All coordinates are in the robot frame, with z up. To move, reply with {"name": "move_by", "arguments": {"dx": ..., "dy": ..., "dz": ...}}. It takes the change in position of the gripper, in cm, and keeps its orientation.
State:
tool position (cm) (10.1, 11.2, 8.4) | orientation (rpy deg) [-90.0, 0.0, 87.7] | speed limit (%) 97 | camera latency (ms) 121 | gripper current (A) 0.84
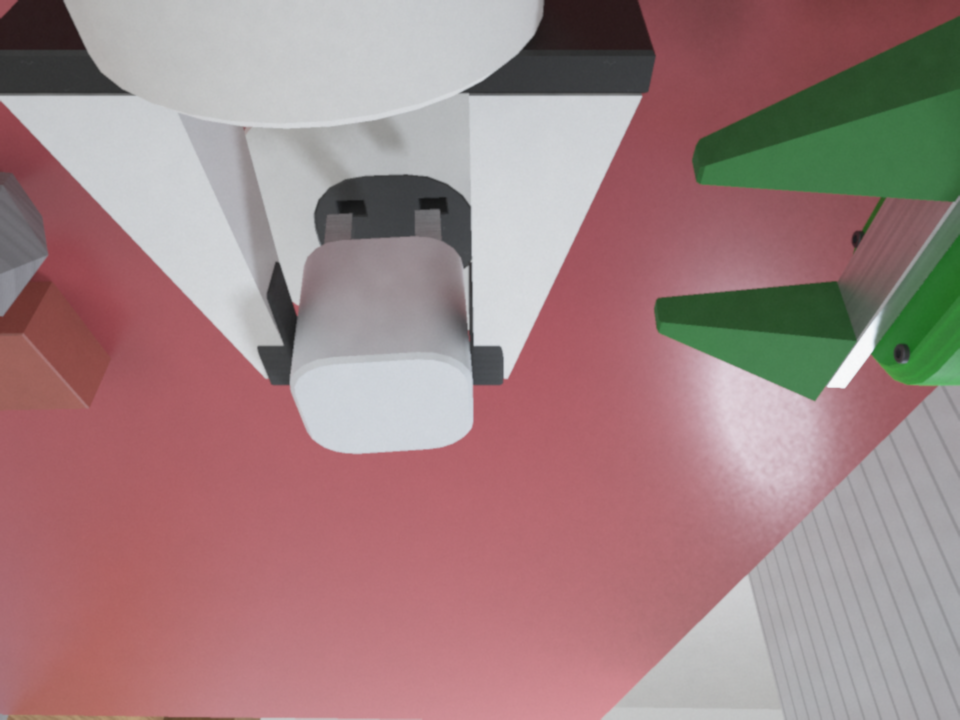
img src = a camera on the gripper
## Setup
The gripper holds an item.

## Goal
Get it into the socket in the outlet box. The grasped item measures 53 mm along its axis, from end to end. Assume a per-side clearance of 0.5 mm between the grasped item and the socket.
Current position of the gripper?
(10.1, 11.2, 8.4)
